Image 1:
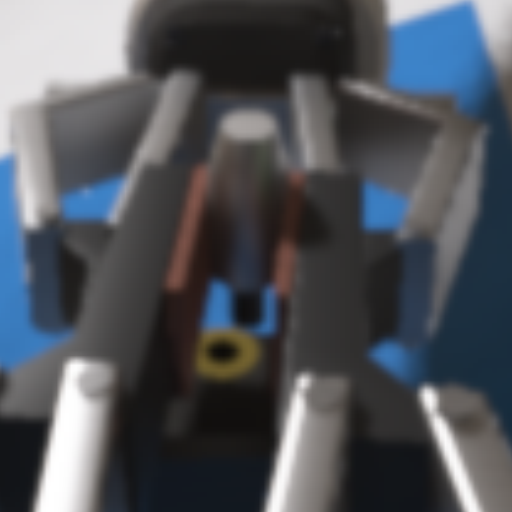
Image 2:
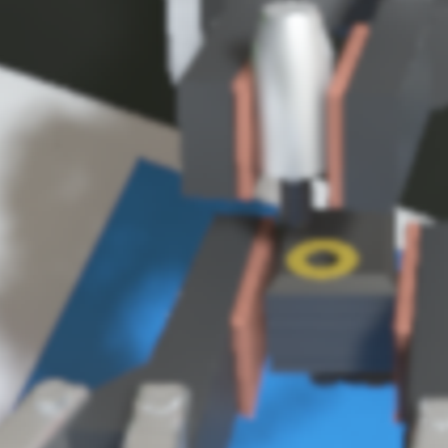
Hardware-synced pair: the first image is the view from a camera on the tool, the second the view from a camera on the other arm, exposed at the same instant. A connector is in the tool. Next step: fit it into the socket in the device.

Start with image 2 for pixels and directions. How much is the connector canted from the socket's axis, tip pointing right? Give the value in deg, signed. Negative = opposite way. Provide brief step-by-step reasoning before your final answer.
Tip at (297, 223)
30 mm back along its center line: (291, 46)
If it were straight, that would be at (291, 46)
The difference has a component of 0.0 px right
At about 6.75 px/mm, that's 0.0 / 6.75 = 0.0 mm
Its back end leans asin(0.0 / 30) = 0° that way
Answer: 0
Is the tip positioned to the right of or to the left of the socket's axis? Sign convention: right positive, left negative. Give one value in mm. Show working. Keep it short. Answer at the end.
Tip at (297, 223), socket at (322, 259)
Gap along the axis ≈ 6.3 mm
Pushed straight in, it lands at (298, 257)
Its miss has a component of 23.8 px left
Scale that way ≈ 6.21 px/mm
Offset = 23.8 / 6.21 = 3.8 mm
Answer: -3.8
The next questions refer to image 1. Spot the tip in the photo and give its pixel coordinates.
(247, 323)
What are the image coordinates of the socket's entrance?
(222, 351)
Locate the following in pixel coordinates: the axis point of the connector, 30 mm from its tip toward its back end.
(248, 160)
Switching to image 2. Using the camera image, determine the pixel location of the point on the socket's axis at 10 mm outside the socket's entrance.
(321, 204)
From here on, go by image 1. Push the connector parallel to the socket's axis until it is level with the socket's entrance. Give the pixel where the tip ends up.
(247, 354)
